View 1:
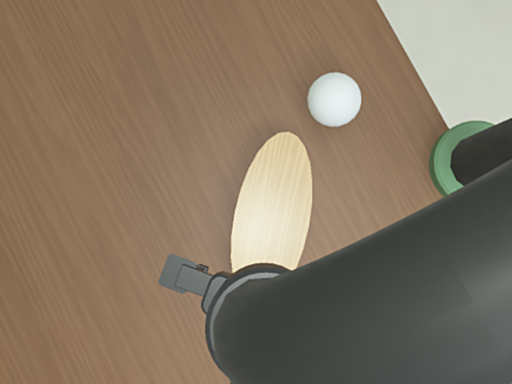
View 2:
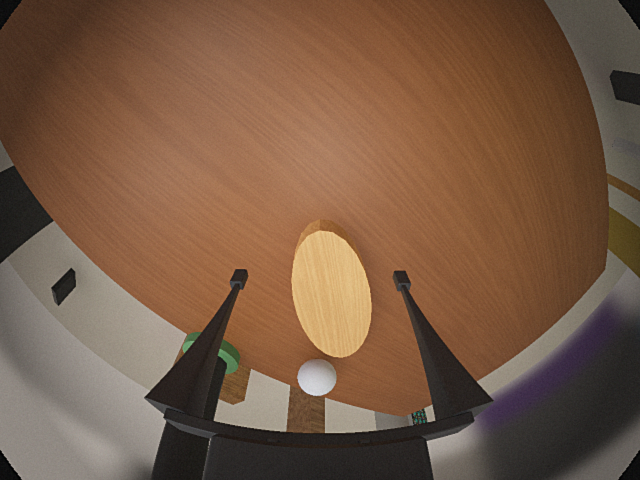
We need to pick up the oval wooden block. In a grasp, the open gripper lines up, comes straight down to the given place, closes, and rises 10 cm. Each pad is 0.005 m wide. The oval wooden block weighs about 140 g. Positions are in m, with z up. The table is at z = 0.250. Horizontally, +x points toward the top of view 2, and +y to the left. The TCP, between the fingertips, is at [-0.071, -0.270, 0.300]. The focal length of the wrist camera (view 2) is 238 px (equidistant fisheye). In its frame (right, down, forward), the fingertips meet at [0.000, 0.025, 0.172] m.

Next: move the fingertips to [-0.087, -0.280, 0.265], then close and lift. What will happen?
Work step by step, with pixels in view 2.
Open fingertips: [271, 263] and [391, 264]
Their height above the table: 0.015 m
Way in: clear.
The fingers overlap it by 0.007 m from their tips.
Width at the pads: 0.062 m
Once gripped, the pads press on it about 20° from head-on.
Weight: about 140 g
Center of mass: [333, 303], 0.053 m horizontally from the middle of where it's gripped
The pads can hold that.
Answer: It's held firmly, and lifts cleanly.
